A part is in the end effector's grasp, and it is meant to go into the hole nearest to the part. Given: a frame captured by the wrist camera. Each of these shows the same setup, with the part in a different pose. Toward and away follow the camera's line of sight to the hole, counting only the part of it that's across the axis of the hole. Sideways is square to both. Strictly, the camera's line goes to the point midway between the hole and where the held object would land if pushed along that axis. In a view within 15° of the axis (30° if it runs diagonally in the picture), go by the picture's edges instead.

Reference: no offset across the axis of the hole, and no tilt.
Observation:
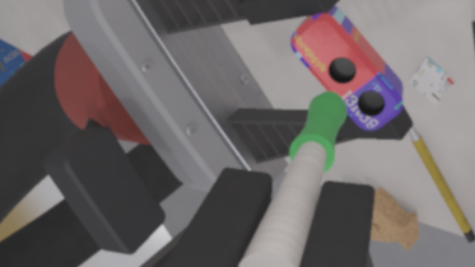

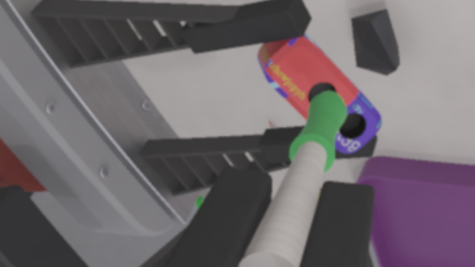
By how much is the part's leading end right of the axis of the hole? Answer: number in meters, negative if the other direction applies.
-0.0012
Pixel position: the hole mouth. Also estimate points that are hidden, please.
[322, 96]
